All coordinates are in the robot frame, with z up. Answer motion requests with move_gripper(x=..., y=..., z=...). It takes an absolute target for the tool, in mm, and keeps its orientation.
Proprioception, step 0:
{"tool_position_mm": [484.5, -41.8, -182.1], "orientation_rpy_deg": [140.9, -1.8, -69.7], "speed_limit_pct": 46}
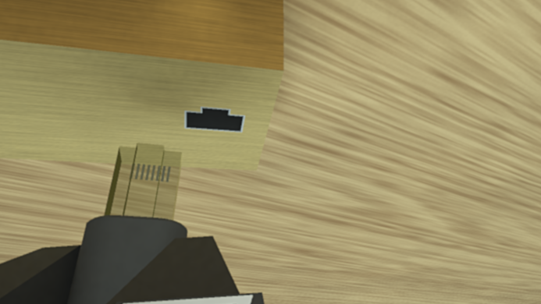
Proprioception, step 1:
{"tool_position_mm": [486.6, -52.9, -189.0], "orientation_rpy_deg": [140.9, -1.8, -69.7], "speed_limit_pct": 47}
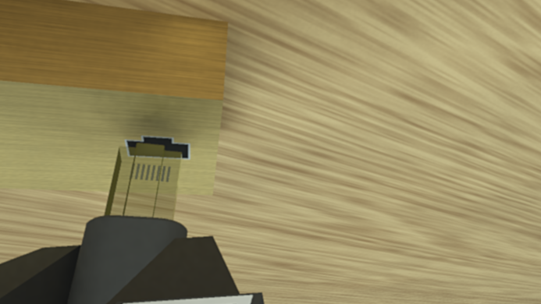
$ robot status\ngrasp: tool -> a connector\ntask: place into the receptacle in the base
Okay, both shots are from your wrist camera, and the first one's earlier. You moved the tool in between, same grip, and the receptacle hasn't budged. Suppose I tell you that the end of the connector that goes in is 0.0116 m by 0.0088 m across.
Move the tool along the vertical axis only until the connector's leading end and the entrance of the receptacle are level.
move_gripper(x=486.6, y=-52.9, z=-193.0)
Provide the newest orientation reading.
[140.9, -1.8, -69.7]
